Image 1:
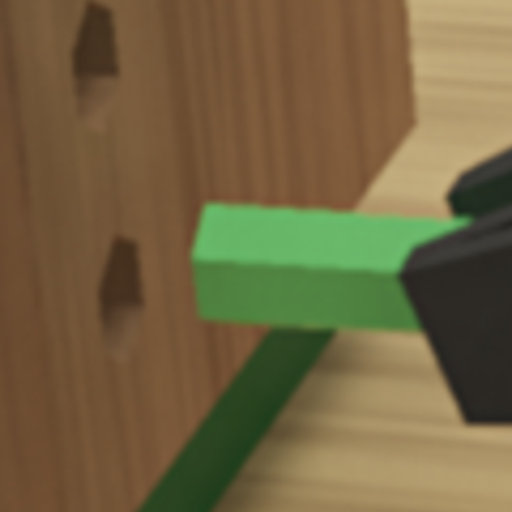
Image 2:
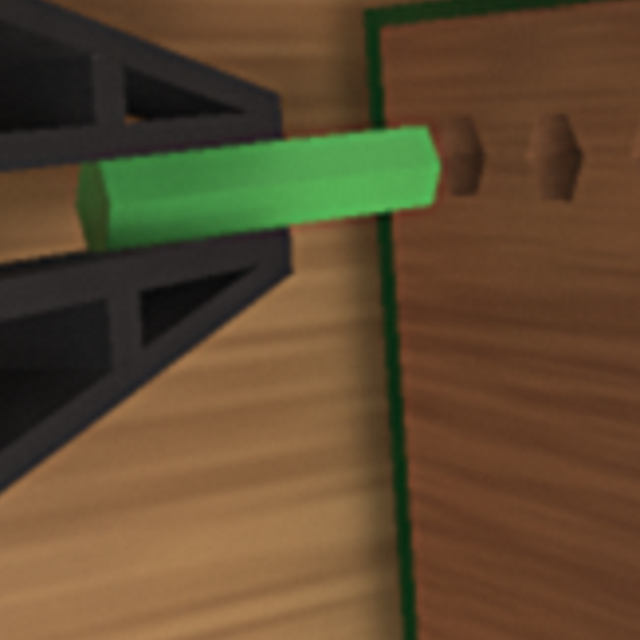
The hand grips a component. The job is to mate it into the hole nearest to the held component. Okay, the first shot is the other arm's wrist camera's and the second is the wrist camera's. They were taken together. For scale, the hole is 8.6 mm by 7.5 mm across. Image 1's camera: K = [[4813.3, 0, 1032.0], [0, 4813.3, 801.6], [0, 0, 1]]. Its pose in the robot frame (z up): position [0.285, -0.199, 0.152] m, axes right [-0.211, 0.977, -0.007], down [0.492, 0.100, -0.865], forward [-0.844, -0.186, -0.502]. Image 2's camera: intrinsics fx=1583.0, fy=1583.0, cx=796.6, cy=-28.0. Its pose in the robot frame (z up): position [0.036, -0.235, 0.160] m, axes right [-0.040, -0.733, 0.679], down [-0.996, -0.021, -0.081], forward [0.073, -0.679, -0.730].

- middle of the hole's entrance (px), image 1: (121, 298)
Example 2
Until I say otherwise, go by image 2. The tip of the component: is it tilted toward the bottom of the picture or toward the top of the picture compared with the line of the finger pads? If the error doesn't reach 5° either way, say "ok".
ok
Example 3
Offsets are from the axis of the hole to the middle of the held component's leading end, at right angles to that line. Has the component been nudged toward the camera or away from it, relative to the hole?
Toward it
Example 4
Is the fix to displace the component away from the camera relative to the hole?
Yes
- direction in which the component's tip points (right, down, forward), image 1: [-0.99, -0.08, 0.15]
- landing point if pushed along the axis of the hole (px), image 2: (476, 158)
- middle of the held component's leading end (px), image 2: (417, 165)
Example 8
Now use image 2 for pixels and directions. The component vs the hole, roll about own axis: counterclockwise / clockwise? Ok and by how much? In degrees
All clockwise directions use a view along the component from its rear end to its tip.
counterclockwise, 2°
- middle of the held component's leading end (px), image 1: (212, 263)
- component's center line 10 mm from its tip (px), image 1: (370, 273)
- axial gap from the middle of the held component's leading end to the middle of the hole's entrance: 6.0 mm
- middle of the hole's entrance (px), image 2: (461, 156)
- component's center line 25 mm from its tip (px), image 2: (131, 200)
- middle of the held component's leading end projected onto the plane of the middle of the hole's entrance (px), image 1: (118, 257)
